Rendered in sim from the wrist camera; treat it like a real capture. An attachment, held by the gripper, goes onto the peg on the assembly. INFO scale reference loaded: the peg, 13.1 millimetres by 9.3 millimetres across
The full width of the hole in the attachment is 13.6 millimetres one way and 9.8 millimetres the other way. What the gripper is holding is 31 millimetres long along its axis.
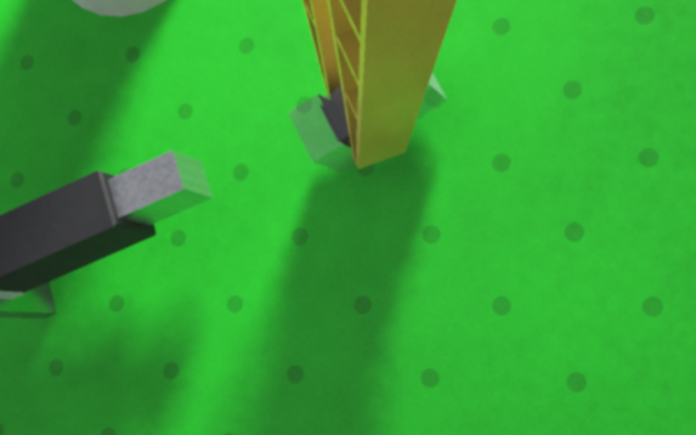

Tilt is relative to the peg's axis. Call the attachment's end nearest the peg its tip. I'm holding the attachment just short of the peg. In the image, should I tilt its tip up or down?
Up
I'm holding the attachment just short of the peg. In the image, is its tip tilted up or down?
Down
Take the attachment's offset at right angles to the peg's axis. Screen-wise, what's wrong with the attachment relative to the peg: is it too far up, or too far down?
It's too far down on the screen.
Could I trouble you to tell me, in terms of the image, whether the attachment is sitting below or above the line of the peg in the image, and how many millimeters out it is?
Below, 5 mm
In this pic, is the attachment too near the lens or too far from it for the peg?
Too far
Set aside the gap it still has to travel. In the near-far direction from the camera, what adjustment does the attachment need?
Move it nearer the camera.
